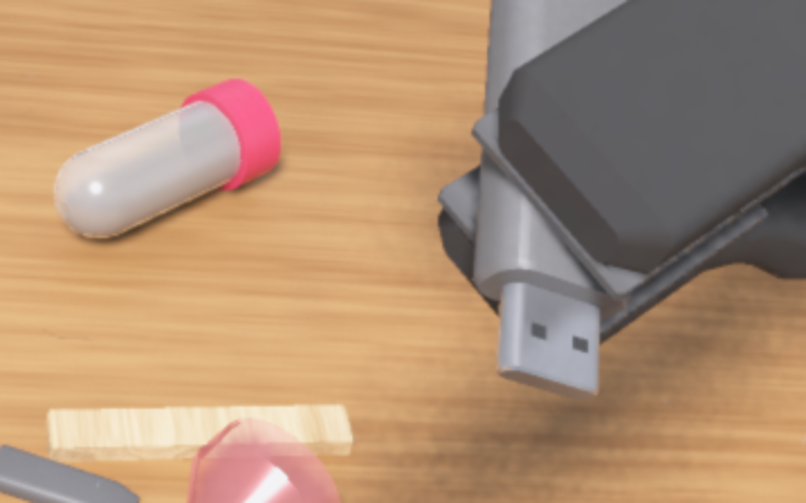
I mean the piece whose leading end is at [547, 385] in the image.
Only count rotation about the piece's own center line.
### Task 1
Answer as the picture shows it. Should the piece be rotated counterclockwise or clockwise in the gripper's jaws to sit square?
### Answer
Counterclockwise
